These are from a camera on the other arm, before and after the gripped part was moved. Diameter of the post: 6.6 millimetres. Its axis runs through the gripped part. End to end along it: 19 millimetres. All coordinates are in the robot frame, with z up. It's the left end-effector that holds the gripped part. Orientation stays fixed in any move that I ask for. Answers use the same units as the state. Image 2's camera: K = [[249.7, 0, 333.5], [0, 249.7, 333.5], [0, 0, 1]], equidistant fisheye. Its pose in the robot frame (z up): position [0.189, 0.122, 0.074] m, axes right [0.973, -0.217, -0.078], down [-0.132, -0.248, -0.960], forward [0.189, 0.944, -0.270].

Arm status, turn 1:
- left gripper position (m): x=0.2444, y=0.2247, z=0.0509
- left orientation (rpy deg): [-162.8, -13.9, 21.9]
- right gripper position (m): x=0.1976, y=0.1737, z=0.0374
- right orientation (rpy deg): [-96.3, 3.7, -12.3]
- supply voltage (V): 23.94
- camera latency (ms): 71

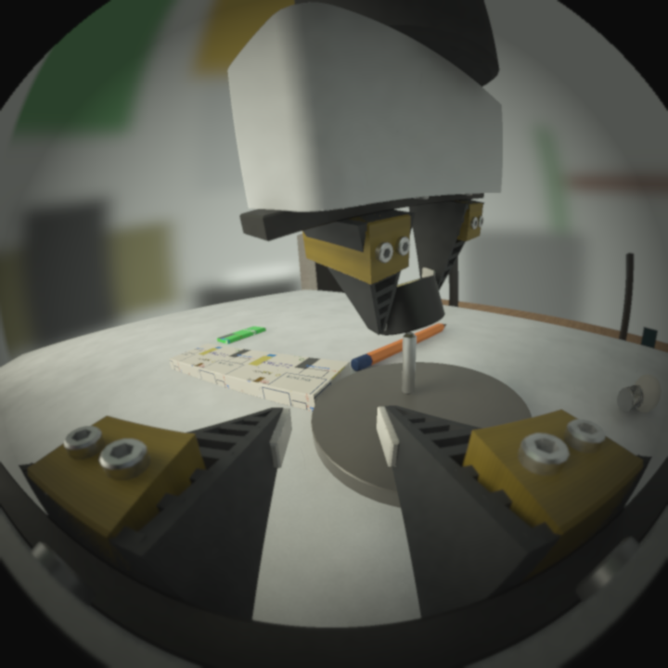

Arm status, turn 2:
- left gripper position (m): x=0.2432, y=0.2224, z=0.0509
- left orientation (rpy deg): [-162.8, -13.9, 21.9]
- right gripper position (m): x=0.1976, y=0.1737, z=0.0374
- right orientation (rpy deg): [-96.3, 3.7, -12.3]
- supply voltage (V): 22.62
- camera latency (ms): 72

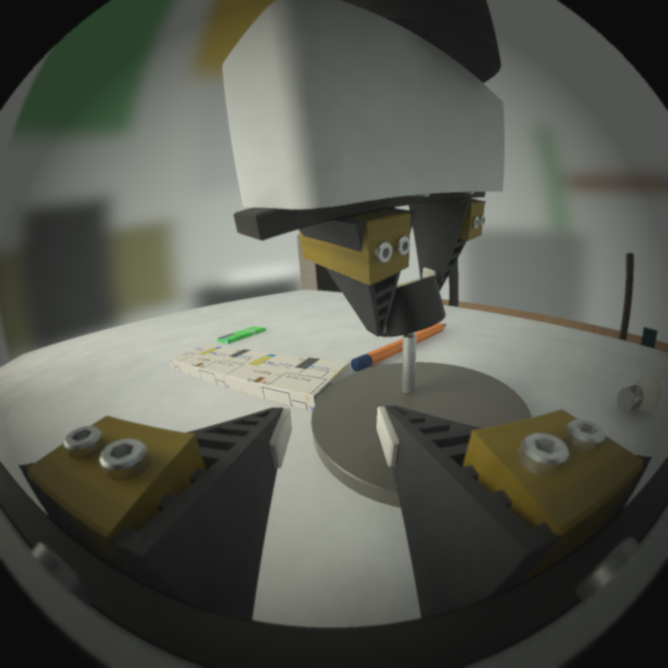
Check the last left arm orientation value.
[-162.8, -13.9, 21.9]
